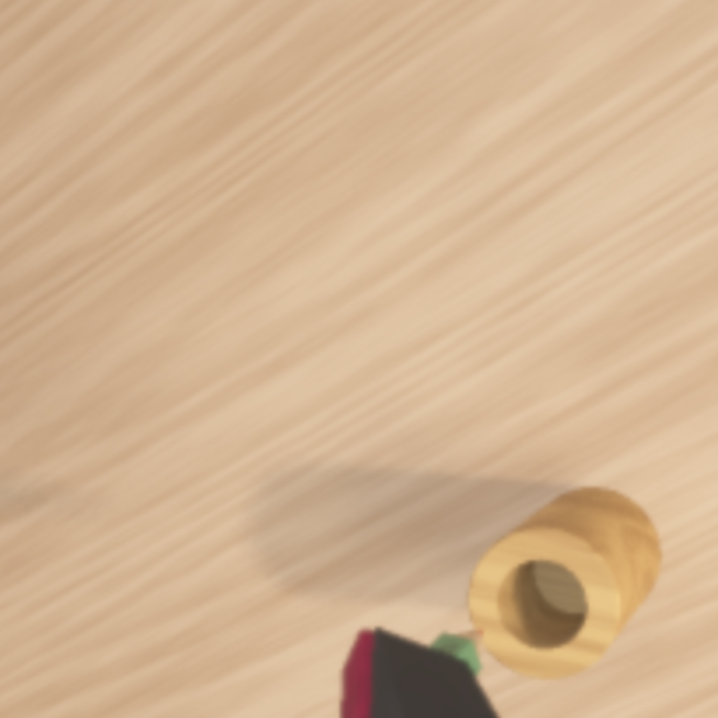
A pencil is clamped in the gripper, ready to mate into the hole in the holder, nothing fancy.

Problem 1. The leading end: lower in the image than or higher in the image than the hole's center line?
Higher

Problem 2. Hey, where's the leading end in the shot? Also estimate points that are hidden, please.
[480, 632]

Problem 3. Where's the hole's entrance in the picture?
[542, 605]

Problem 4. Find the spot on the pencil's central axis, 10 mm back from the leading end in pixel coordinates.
[462, 650]

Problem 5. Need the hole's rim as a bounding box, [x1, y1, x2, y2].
[497, 559, 587, 649]

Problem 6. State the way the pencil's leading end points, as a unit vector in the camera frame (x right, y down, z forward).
[0.32, -0.31, 0.89]

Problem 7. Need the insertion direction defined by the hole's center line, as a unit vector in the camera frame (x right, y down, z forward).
[0.34, -0.30, 0.89]

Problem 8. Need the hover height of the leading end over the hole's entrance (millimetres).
25.7

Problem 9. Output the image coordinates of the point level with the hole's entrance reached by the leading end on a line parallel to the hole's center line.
[523, 592]
